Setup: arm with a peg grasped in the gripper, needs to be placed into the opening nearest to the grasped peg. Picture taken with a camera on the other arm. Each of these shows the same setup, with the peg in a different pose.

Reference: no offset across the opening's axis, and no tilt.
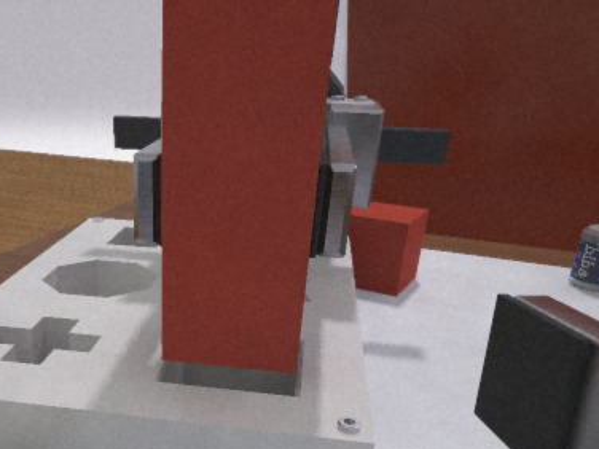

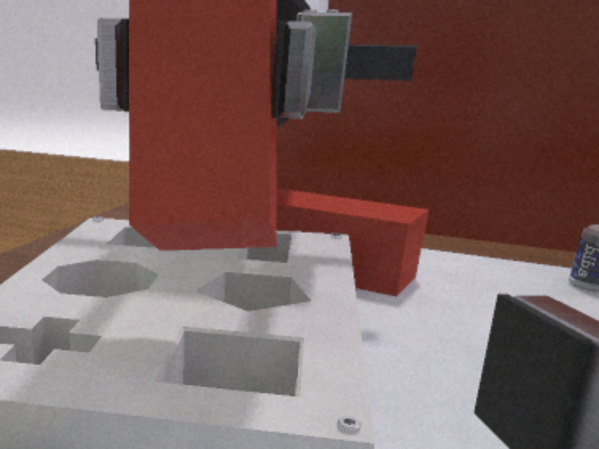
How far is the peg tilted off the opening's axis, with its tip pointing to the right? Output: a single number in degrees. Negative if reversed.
+3
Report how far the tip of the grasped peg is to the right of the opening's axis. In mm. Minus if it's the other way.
-9
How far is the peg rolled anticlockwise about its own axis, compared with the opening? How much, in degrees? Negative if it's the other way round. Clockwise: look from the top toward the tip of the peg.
0
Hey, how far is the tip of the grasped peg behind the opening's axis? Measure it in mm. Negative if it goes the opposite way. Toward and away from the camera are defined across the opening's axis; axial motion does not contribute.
+7

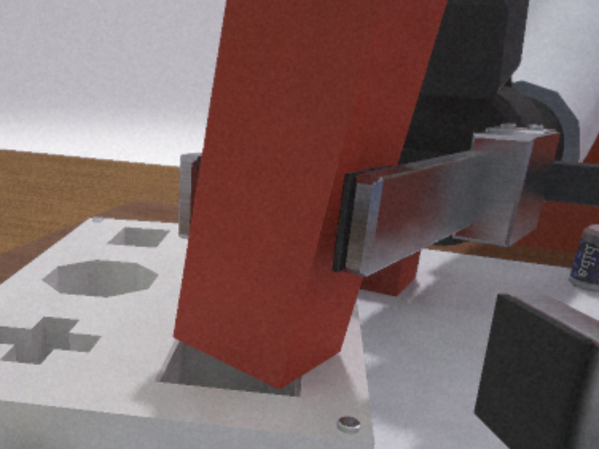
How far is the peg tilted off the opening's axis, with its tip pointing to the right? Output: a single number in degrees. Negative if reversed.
-8
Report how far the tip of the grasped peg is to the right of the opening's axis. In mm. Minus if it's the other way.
+6
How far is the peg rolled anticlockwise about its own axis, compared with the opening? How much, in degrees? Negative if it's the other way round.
-27
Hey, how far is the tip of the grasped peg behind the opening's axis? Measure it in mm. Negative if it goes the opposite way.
+1

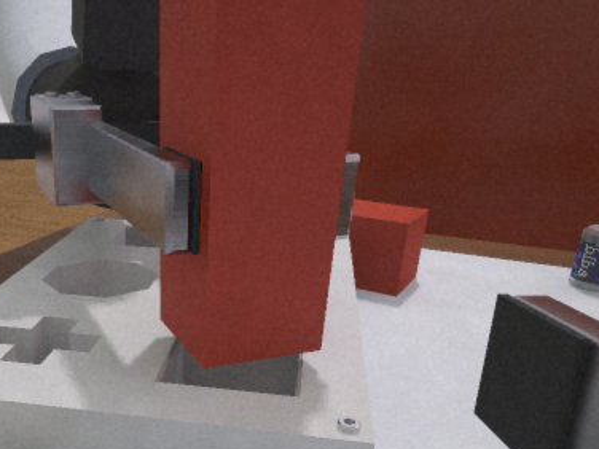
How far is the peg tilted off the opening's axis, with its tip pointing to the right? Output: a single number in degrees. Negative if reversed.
0
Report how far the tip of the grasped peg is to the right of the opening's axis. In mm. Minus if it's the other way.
0
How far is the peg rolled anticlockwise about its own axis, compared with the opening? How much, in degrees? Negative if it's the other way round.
+32
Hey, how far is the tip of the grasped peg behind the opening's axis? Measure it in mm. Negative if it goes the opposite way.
+5
